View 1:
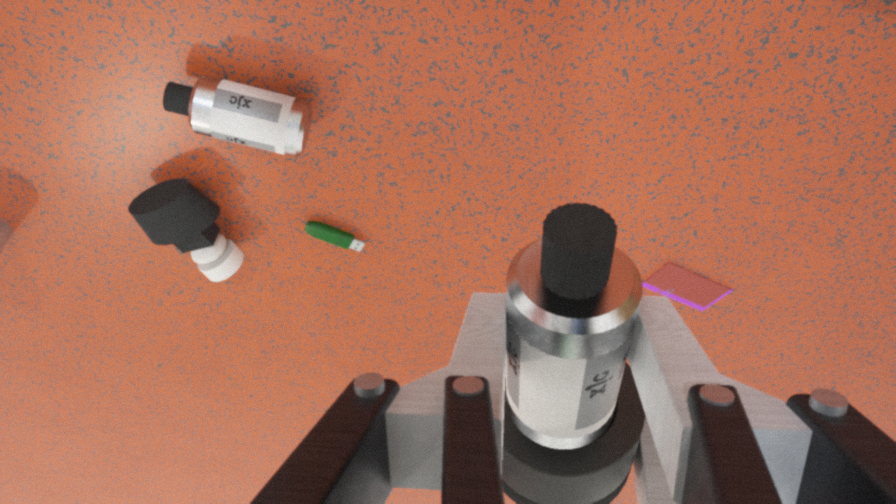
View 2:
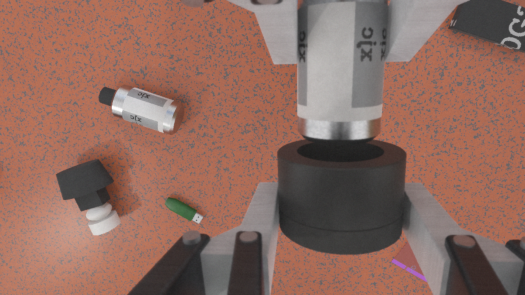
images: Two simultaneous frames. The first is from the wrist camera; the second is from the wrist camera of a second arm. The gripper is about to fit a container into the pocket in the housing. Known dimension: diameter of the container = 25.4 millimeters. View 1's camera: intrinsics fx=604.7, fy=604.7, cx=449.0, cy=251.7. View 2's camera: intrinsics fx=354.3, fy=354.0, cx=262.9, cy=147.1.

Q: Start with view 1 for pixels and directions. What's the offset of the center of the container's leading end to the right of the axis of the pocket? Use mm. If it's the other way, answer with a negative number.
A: -0.4

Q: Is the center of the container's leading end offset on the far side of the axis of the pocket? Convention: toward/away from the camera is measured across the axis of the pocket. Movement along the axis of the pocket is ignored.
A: No

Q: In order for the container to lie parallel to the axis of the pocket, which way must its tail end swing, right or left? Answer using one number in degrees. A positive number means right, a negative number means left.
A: -1
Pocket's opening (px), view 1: [561, 396]
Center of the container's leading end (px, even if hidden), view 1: [558, 403]
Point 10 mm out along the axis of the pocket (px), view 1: [563, 375]
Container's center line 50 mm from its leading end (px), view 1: [575, 264]
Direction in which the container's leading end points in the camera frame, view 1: [0.07, 0.69, 0.72]
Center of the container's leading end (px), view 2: [337, 137]
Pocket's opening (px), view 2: [339, 150]
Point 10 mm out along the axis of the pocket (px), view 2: [339, 120]
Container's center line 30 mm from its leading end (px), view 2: [340, 37]
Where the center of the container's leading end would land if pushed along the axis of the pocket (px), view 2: [337, 154]
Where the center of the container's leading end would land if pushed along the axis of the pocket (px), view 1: [557, 415]

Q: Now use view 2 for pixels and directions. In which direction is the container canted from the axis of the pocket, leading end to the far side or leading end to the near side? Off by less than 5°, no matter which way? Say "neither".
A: neither
